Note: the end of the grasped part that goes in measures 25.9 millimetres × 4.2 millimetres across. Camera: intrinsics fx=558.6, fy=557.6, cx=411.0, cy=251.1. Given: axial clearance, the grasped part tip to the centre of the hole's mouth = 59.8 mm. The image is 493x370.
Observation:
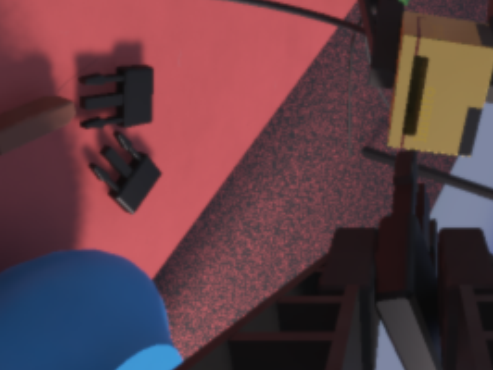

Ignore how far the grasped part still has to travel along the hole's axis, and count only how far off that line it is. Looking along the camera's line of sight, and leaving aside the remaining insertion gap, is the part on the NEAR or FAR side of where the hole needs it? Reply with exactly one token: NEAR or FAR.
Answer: NEAR

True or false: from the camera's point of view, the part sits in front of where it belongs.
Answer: True

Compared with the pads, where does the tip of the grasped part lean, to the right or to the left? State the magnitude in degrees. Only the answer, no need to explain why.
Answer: 2.2° right

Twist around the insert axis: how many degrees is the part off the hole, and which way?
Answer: 22.3°, counterclockwise

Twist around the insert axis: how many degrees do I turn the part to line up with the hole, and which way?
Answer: 22.3°, clockwise

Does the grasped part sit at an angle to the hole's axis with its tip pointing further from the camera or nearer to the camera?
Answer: Nearer

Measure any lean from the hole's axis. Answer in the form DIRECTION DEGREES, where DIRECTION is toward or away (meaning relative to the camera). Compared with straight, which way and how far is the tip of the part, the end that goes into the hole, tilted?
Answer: toward 8.6

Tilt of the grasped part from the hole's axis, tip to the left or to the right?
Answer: Right

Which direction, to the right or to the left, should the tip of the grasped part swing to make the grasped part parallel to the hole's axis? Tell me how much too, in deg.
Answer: 2.3° left

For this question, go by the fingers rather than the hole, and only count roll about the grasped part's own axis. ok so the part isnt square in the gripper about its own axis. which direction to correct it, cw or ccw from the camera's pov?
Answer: cw

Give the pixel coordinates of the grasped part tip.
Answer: [418, 191]

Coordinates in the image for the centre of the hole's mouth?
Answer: [414, 97]

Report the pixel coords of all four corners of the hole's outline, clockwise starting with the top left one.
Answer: [413, 54], [429, 57], [415, 136], [401, 134]

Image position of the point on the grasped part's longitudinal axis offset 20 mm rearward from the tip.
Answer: [415, 256]

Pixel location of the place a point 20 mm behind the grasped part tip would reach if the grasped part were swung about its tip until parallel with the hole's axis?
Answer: [419, 245]

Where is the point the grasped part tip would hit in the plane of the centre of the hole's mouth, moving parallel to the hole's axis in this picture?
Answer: [416, 88]
